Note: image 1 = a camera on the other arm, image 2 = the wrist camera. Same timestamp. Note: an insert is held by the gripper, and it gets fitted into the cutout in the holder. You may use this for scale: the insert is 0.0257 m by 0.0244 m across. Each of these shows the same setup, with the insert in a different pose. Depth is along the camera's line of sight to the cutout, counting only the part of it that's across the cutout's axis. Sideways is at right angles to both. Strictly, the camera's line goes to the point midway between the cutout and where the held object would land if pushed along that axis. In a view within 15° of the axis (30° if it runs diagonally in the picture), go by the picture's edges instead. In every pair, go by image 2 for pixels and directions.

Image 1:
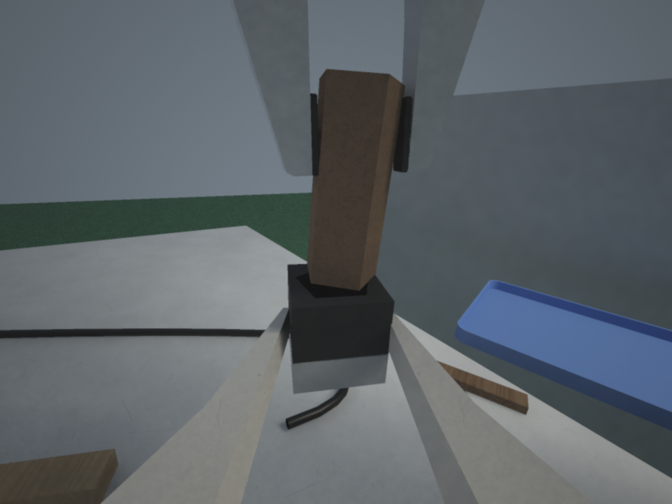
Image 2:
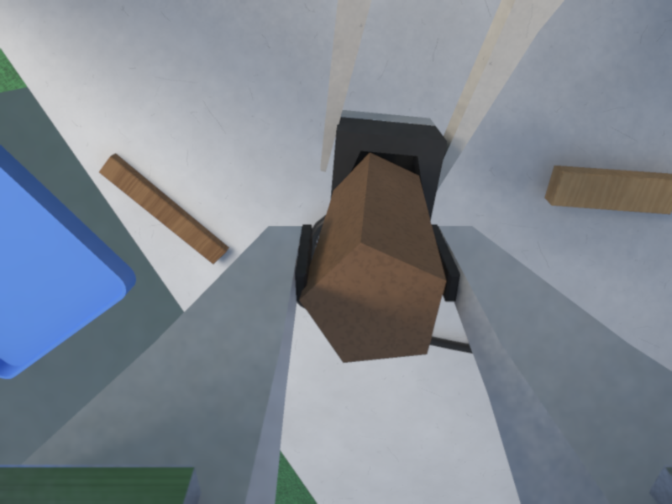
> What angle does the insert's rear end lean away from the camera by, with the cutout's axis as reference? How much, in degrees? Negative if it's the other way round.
-2
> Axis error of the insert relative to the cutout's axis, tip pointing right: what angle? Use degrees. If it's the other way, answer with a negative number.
3
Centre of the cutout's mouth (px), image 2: (383, 190)
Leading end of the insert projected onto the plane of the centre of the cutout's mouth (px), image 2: (377, 193)

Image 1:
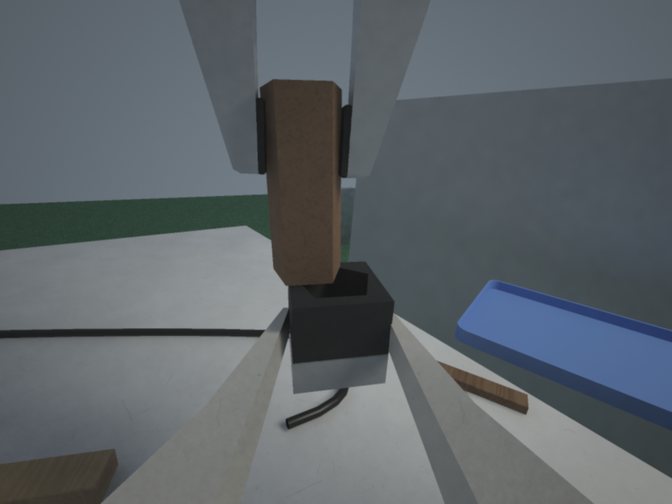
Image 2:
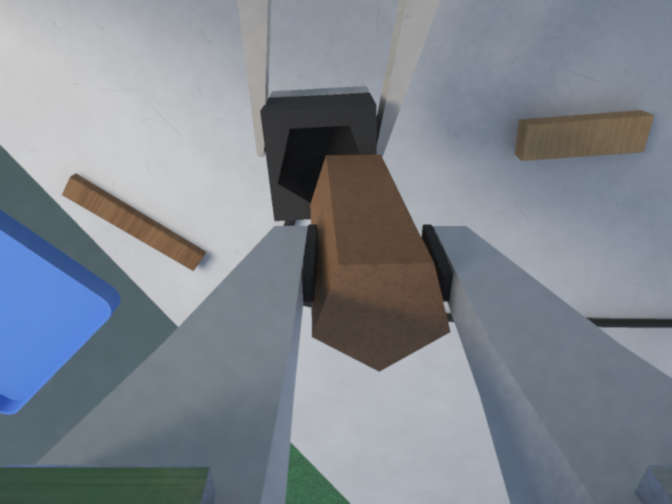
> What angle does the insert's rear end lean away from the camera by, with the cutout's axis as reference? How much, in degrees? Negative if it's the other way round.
0
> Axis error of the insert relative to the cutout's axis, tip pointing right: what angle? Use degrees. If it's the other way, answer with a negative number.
-2
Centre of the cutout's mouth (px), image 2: (322, 166)
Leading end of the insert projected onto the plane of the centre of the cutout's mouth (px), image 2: (352, 189)

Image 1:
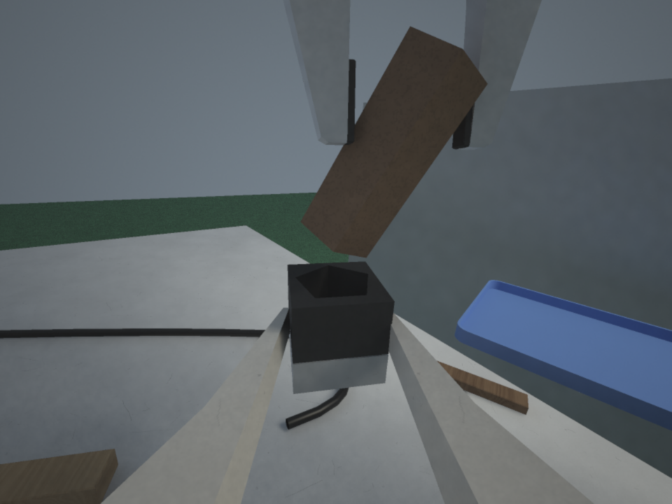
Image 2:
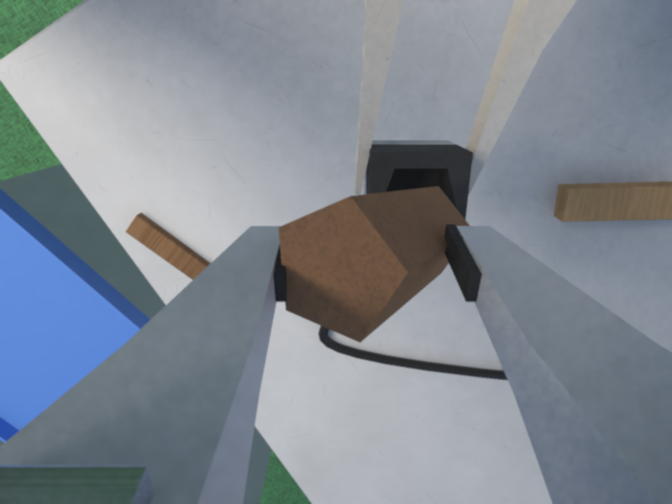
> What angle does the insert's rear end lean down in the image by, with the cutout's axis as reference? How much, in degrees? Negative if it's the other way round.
-9
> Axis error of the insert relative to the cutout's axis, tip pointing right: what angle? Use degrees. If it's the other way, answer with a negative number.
27
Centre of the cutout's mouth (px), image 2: (418, 203)
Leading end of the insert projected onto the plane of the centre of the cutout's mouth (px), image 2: (417, 216)

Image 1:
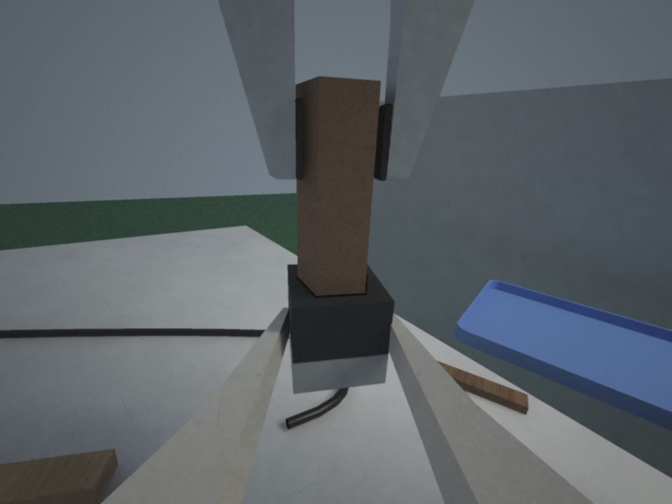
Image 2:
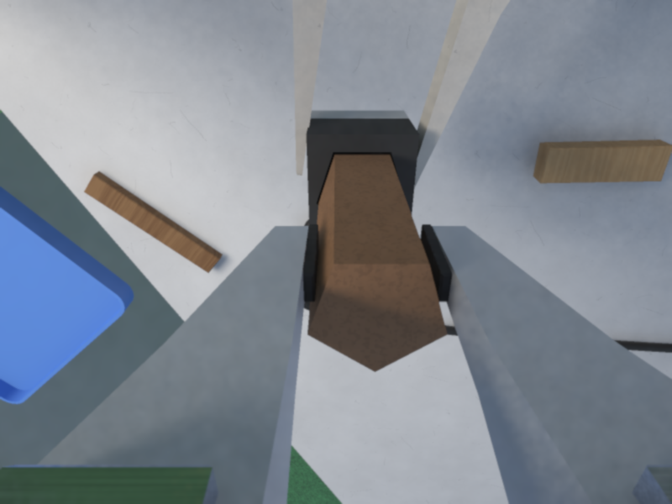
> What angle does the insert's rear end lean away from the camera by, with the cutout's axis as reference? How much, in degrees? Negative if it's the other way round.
0
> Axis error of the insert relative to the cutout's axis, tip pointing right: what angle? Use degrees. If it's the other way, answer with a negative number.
0
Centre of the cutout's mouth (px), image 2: (361, 190)
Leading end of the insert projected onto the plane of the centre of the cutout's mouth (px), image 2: (361, 190)

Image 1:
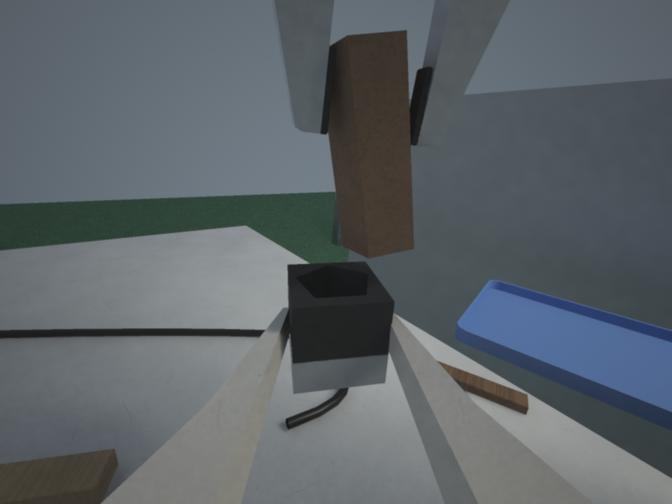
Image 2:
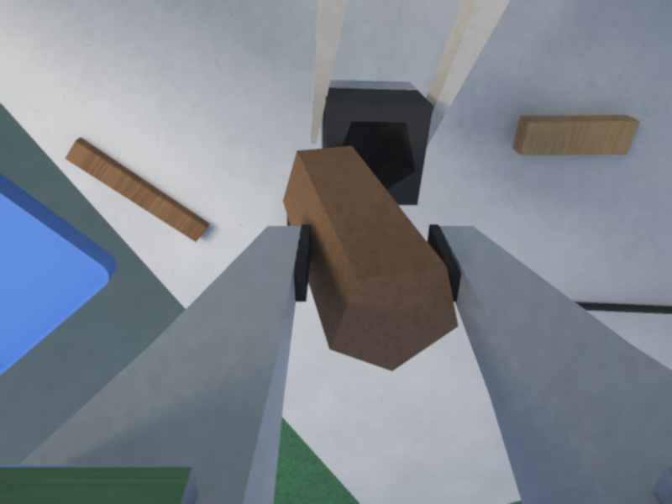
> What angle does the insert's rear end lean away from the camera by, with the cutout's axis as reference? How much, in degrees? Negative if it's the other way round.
3
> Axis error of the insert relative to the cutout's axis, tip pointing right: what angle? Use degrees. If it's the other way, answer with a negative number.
-9
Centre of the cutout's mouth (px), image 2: (375, 158)
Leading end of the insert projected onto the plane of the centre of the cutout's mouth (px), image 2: (322, 167)

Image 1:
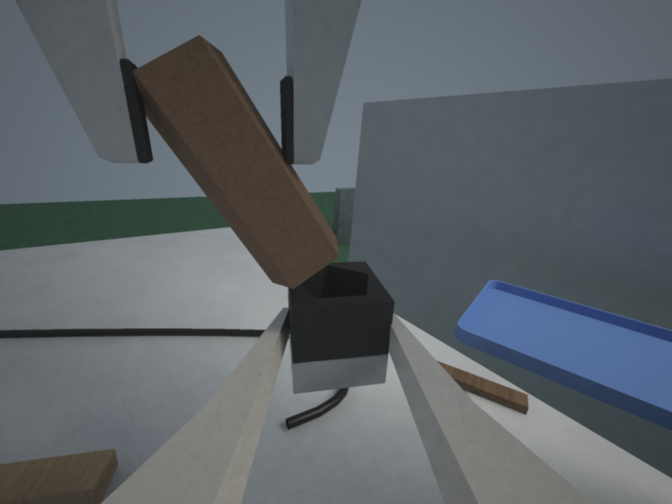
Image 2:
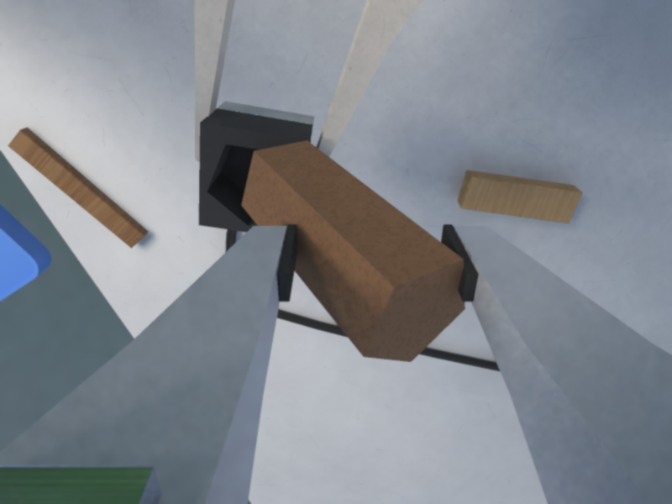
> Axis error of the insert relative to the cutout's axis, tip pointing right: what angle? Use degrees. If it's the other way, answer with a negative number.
-32
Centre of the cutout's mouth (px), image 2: (251, 185)
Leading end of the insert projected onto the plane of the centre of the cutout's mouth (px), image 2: (286, 170)
